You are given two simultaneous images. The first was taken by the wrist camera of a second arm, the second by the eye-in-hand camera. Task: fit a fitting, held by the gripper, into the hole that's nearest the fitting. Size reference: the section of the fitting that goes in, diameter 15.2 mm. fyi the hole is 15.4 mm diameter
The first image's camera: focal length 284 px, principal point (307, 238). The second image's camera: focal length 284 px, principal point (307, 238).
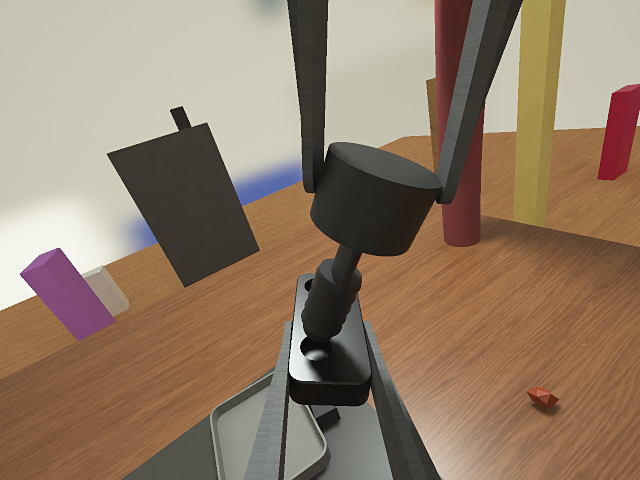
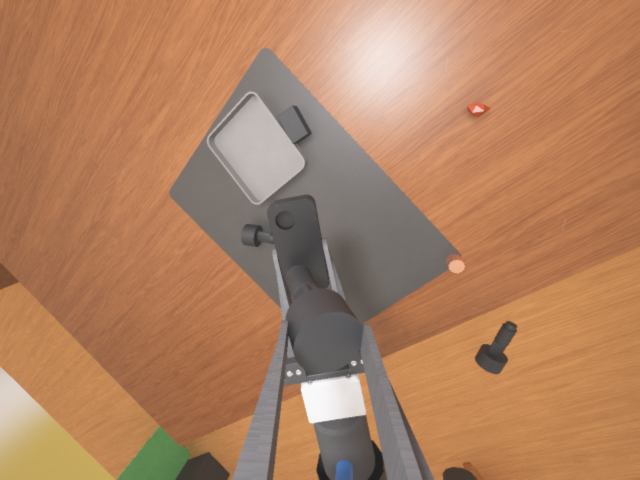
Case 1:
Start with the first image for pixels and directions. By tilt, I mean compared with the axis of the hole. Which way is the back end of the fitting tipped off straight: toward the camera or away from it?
The back end is tipped toward the camera.
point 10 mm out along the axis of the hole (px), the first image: (316, 331)
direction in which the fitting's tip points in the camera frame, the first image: [-0.25, 0.82, 0.51]
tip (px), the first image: (317, 329)
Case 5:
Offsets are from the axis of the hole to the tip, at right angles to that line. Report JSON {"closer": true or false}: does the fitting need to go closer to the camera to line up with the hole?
{"closer": true}
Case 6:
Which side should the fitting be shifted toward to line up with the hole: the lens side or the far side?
the lens side
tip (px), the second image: (296, 273)
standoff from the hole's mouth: 6.9 mm
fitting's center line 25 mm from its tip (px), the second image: (303, 288)
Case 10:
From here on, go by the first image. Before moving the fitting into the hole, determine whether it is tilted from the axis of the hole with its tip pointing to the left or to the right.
left
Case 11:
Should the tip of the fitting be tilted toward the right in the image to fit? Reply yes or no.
yes
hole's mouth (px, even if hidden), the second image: (297, 274)
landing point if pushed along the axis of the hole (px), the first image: (317, 339)
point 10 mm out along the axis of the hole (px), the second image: (296, 279)
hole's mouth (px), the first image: (316, 346)
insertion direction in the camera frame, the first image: [0.01, 0.88, 0.48]
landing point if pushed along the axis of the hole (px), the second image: (296, 269)
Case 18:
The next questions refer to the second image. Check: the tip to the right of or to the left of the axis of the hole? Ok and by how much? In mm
left, 0.6 mm
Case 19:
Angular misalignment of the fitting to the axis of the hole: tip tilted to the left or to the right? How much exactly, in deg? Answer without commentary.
left, 14.8°
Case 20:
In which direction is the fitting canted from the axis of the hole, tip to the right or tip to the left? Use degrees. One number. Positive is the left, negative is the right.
14.8
